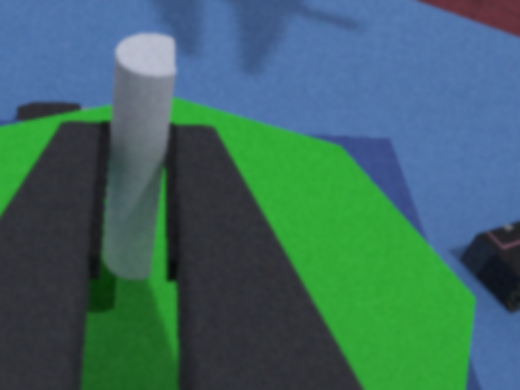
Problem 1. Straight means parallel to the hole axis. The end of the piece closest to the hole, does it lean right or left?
It leans left.
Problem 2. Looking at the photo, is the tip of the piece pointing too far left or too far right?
It's pointing too far left.
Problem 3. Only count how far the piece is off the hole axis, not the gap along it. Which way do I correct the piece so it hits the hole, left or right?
left
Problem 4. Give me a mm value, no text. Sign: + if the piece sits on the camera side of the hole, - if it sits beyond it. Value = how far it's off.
-2
